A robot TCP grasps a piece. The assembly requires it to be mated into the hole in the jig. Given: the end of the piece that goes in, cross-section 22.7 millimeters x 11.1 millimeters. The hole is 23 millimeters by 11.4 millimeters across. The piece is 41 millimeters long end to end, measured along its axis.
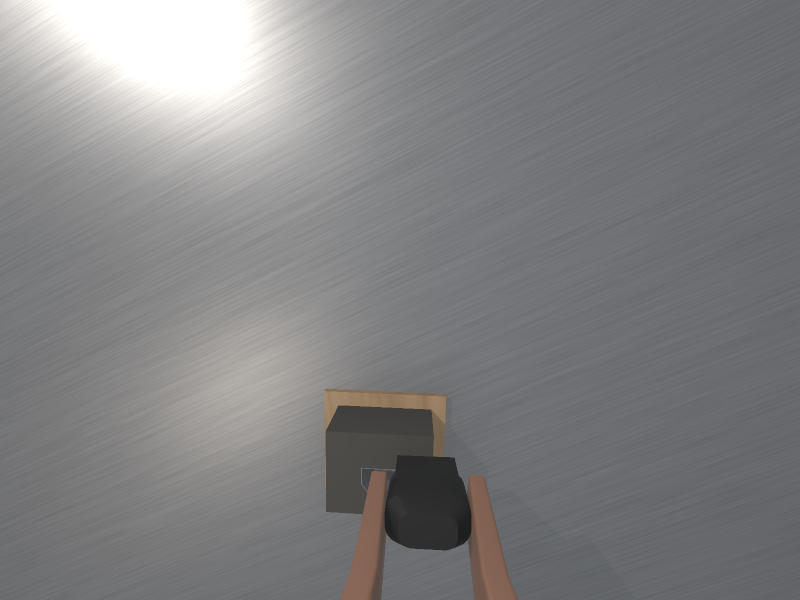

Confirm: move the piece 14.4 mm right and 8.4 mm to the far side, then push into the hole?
Not yet. That move goes the wrong way. Swing the piece's back end 8.8° to the far side, pivoting on its tip. Move the piece 14.4 mm left and 8.4 mm to the far side. Then guide it straight in.
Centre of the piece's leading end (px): (425,469)
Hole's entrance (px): (389,482)
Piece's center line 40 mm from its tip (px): (428,529)
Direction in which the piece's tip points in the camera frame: [0.07, 0.01, 1.00]
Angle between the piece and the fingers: 28.5°
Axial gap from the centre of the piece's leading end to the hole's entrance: 2.6 mm
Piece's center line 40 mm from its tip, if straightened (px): (428,549)
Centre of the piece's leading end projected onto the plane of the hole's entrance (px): (425,466)
